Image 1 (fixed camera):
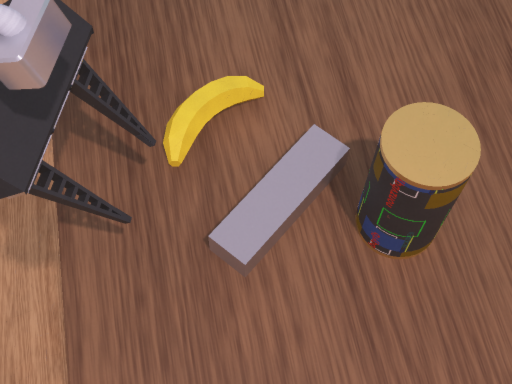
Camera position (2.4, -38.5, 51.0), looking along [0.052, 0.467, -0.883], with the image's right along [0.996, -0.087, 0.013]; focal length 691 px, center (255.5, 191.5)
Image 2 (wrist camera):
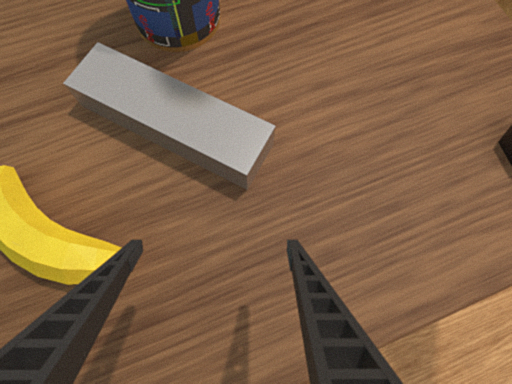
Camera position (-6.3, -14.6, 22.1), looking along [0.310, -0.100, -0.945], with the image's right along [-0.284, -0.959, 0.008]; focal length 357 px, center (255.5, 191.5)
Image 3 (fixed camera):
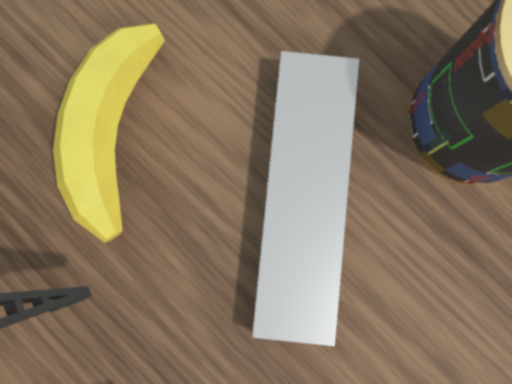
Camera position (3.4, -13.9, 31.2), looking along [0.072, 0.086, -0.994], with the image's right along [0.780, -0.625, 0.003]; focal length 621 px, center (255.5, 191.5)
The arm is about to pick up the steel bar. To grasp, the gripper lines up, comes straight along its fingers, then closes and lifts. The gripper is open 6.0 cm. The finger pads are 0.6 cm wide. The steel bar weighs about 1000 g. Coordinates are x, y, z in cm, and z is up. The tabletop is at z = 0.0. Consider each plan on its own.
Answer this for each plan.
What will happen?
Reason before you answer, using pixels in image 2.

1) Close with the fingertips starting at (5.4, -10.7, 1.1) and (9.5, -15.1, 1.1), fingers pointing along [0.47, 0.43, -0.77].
Open fingertips: (143, 149) and (195, 82)
Their height above the table: 1.1 cm
Way in: clear.
The fingers overlap it by 2.2 cm from their tips.
Width at the pads: 3.7 cm
Once gripped, the pads press on it head-on.
Weight: about 1000 g
Center of mass: (171, 115)
The pads can hold that.
Answer: It's held firmly, and lifts cleanly.

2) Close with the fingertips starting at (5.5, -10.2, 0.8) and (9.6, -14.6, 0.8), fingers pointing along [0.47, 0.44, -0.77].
Open fingertips: (138, 153) and (189, 86)
Their height above the table: 0.8 cm
Way in: clear.
The fingers overlap it by 2.7 cm from their tips.
Width at the pads: 3.7 cm
Once gripped, the pads press on it head-on.
Weight: about 1000 g
Center of mass: (171, 115)
The pads can hold that.
Answer: It's held firmly, and lifts cleanly.
